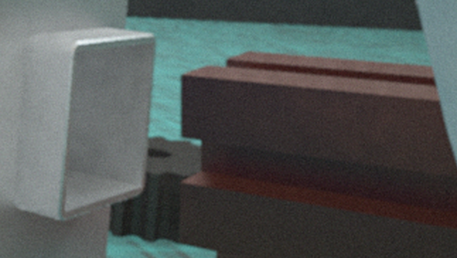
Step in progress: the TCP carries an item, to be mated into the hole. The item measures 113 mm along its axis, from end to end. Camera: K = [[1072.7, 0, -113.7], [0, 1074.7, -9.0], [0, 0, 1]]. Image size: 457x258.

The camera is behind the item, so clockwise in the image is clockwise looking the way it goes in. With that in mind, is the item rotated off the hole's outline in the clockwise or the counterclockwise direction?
It's rotated off in the counterclockwise direction.
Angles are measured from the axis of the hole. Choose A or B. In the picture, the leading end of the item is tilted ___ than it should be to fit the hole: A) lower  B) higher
A
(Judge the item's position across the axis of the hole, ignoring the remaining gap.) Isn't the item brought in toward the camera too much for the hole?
Yes
